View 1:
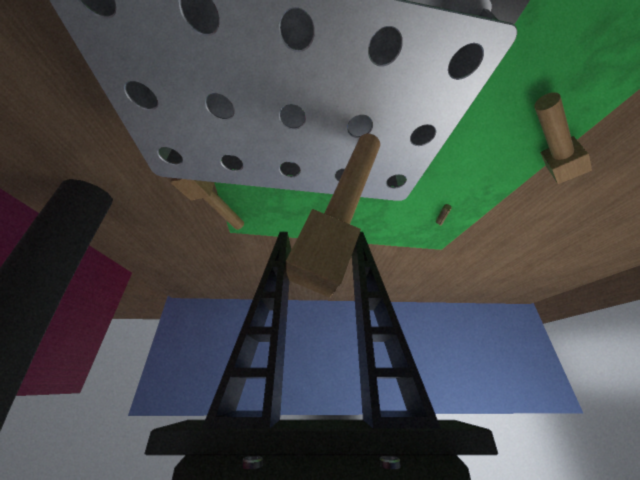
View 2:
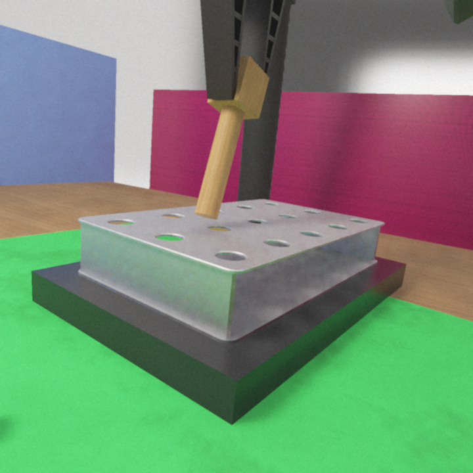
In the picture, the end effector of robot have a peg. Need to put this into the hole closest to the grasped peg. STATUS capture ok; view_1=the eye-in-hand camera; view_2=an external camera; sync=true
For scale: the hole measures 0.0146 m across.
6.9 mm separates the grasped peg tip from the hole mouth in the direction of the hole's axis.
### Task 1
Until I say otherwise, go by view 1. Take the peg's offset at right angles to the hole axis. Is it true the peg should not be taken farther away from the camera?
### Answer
Yes
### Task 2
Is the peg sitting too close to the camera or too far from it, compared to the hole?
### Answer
Too far
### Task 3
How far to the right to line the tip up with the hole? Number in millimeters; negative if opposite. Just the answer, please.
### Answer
-3.9
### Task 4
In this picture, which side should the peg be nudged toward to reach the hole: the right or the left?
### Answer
It should be nudged toward the left.
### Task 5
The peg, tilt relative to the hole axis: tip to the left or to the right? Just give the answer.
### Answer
right
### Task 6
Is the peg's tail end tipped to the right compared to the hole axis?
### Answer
no
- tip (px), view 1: (369, 143)
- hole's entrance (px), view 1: (360, 126)
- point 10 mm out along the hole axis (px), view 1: (361, 137)
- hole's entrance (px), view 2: (219, 228)
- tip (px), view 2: (206, 216)
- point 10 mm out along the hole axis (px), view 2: (221, 211)
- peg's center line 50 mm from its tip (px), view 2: (226, 136)
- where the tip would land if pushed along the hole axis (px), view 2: (205, 227)
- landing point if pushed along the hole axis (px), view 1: (368, 136)
